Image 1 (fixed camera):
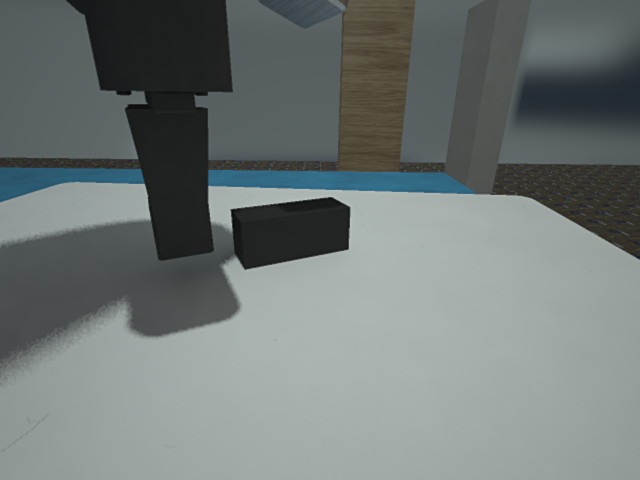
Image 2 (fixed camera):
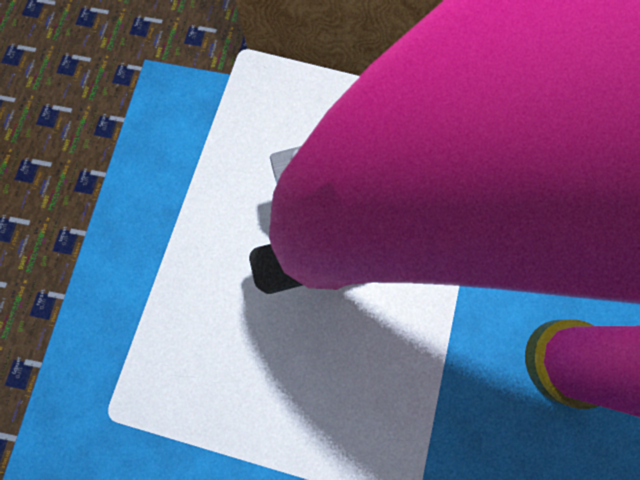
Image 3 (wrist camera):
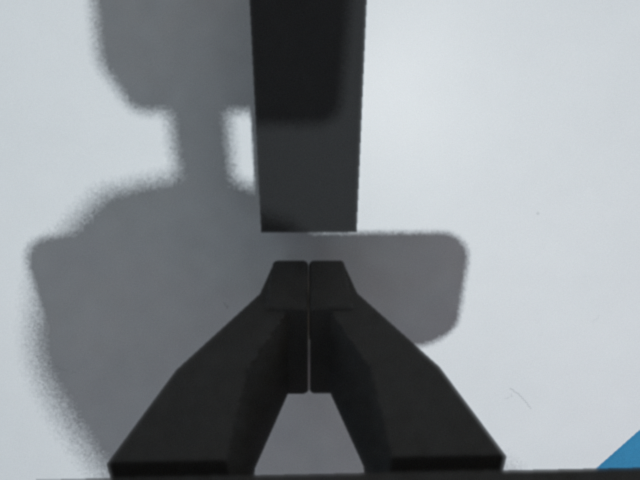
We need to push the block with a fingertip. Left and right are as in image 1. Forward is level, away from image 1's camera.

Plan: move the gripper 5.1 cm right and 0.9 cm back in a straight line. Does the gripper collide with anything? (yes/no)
yes
